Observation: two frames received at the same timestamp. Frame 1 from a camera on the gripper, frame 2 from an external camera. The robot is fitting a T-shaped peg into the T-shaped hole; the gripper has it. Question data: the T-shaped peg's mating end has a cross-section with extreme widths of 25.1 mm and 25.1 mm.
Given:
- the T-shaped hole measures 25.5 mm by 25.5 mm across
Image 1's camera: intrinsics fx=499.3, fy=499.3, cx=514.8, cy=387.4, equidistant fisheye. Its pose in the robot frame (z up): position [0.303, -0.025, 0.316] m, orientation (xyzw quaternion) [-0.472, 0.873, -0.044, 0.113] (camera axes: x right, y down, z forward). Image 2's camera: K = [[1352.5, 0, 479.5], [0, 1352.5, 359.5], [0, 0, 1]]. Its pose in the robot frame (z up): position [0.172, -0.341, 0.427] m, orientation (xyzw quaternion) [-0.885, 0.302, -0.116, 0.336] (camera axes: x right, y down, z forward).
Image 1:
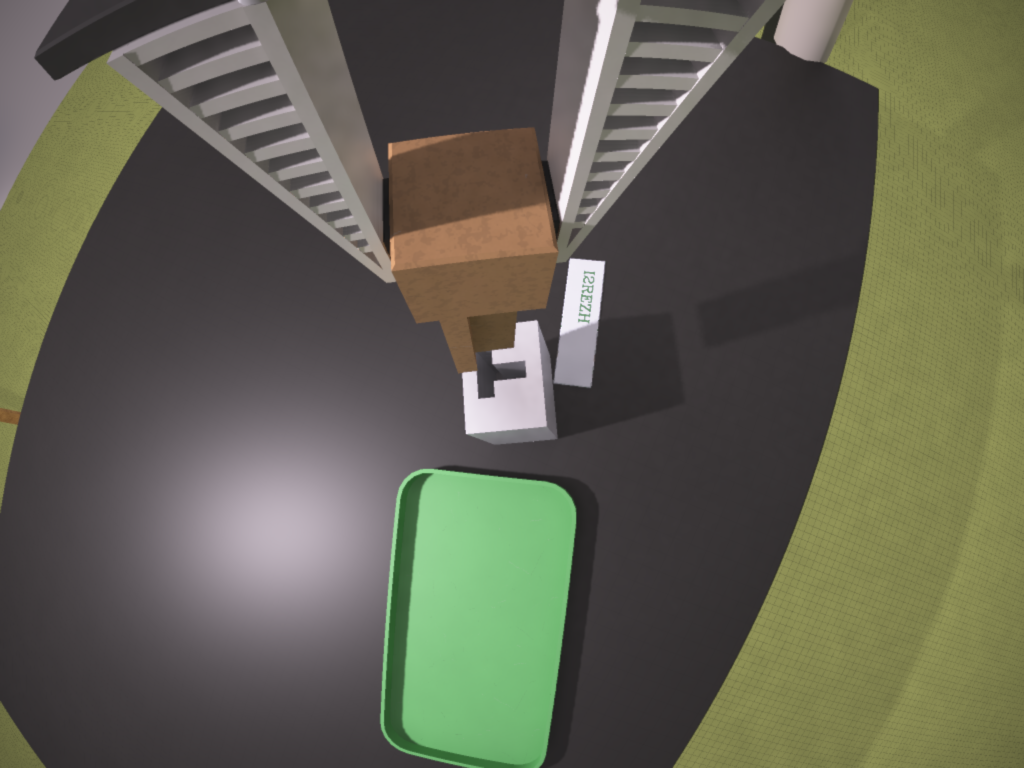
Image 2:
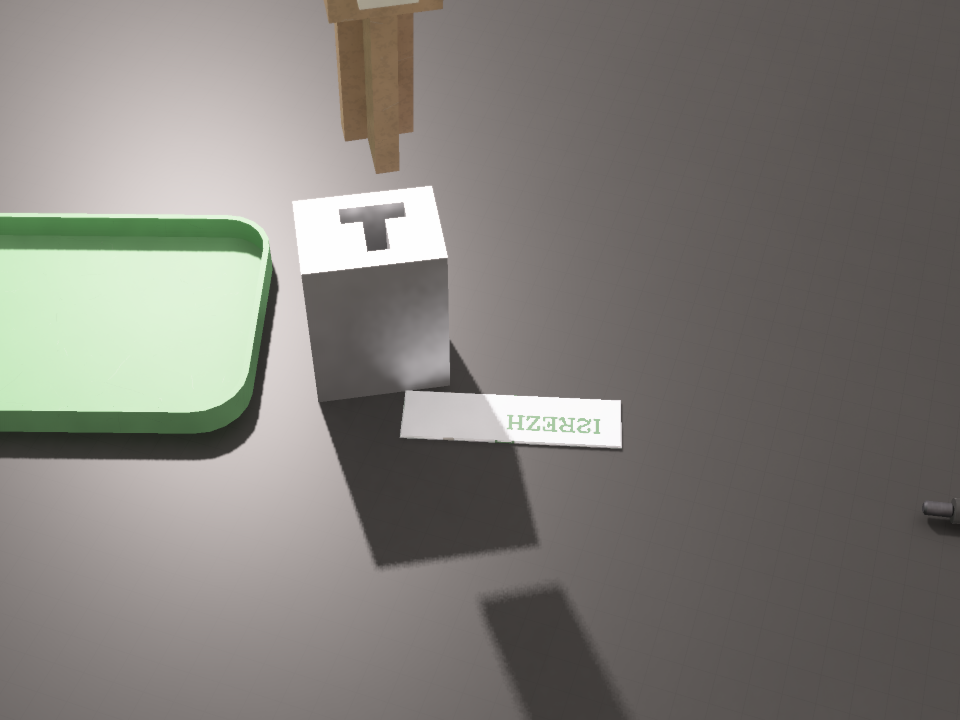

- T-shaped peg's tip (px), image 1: (484, 341)
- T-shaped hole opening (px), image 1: (501, 371)
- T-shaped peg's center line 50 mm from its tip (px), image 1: (479, 298)
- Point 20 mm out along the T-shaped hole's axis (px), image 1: (493, 362)
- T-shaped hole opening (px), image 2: (374, 227)
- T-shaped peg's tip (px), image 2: (381, 145)
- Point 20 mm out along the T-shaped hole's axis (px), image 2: (371, 187)
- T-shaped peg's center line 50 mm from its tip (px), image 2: (378, 46)
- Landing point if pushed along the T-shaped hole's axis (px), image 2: (386, 226)
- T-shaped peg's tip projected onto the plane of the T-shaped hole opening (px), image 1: (500, 363)
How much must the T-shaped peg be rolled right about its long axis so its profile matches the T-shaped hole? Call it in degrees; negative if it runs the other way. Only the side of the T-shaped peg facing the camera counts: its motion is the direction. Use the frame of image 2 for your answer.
-3
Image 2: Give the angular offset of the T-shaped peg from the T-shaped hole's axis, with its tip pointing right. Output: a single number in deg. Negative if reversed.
-1
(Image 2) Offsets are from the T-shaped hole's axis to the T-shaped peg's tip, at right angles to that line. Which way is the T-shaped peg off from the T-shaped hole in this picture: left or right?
right
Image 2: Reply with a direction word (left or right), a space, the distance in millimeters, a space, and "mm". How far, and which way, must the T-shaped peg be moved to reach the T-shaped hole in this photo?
left 5 mm
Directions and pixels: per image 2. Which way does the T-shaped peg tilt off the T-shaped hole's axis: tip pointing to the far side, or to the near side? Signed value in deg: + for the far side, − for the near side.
10
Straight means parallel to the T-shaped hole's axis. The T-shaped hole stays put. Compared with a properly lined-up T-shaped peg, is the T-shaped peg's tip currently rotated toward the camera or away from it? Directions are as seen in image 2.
The tip is rotated 10° away from the camera.
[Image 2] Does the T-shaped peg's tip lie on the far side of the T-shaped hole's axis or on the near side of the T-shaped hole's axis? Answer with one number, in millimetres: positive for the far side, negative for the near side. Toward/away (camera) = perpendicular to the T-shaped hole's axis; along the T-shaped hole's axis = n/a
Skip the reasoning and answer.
0
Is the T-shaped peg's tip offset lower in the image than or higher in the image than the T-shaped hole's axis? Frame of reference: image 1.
Higher
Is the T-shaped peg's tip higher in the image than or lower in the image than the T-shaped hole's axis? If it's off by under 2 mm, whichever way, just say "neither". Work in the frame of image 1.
Higher
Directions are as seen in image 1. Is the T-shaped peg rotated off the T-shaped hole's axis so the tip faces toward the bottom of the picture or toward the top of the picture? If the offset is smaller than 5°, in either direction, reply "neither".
neither
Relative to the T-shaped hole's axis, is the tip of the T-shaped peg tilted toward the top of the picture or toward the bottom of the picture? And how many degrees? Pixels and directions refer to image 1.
Down, 1°
